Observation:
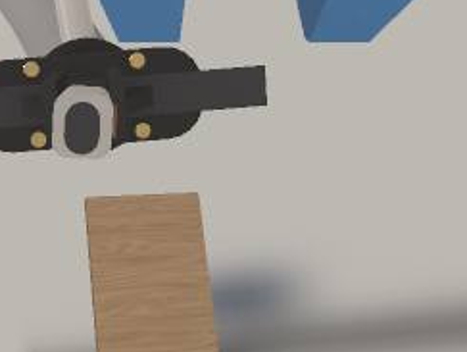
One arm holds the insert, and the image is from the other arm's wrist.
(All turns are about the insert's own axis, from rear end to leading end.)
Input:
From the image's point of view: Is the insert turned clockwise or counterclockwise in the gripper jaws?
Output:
Clockwise

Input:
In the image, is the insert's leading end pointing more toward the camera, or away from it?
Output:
Toward
